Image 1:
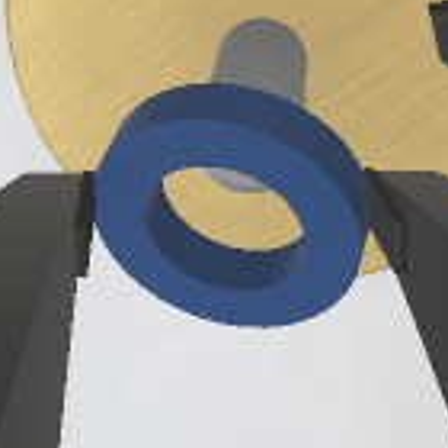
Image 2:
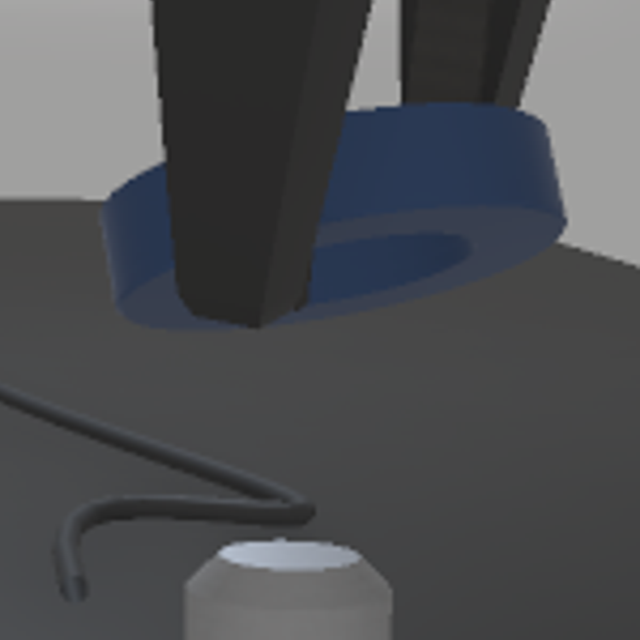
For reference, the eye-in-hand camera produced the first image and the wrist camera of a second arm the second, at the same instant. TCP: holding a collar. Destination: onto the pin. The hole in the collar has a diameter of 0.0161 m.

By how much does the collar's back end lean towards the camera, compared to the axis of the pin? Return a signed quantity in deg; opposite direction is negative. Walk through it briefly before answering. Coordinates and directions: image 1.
If it were straight, the collar would be seen about 25° from end-on
It's seen about 45° from end-on
Its back end leans 45 - 25 = 20° further from the camera, so its leading end points nearer to the camera
Final answer: -20

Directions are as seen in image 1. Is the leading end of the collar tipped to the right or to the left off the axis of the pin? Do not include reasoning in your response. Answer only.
Right

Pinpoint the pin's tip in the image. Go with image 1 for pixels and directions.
[248, 151]

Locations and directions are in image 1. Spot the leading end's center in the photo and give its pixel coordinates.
[238, 191]

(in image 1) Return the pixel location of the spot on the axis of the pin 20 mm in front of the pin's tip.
[236, 229]

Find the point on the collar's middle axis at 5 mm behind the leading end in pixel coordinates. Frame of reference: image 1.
[225, 225]

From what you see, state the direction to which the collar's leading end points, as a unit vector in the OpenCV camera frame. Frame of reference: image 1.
[0.31, -0.54, 0.78]

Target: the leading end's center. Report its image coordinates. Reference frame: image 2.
[342, 272]

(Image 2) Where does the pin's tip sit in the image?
[289, 554]

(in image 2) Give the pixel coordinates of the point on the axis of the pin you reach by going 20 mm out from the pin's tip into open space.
[300, 223]

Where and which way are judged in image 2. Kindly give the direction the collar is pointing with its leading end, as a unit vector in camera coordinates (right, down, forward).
[0.20, 0.97, -0.13]

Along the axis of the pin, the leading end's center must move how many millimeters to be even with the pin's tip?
17.2 mm

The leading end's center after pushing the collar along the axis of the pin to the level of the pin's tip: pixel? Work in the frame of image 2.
[333, 559]

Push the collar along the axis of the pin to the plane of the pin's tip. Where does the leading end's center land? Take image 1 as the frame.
[249, 127]

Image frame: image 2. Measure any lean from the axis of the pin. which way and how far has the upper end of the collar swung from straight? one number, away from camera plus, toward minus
+17°

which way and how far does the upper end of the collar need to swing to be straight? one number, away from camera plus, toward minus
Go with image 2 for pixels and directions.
-17°

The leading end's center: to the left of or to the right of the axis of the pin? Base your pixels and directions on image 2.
Right

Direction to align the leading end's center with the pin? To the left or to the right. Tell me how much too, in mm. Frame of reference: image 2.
Left, 2.6 mm
